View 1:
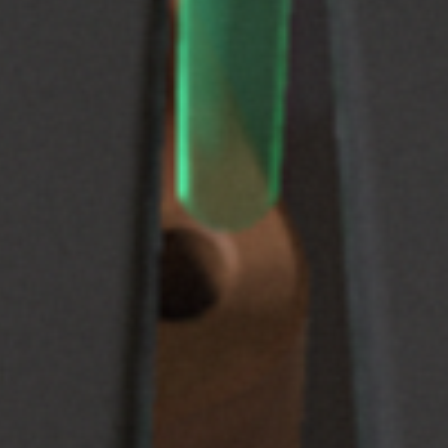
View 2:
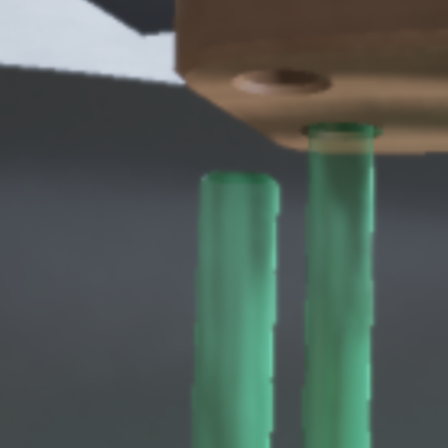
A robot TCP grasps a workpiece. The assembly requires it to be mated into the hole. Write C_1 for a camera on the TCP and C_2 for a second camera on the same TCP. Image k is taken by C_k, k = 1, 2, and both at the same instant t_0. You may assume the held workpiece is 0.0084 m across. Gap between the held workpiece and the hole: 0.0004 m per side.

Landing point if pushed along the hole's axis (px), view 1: [227, 262]
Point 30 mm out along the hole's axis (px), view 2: [277, 351]
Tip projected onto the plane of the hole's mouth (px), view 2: [240, 83]
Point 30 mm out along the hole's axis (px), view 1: [173, 59]
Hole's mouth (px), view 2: [282, 83]
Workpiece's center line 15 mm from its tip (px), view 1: [231, 84]
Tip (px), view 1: [228, 191]
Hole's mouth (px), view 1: [176, 267]

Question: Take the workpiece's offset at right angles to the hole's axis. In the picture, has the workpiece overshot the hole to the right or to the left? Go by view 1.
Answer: It has overshot to the right.

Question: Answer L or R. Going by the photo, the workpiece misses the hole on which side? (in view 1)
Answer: R

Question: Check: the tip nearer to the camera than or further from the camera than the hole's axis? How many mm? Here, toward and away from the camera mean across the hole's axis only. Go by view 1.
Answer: 0.4 mm further
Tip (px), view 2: [239, 178]
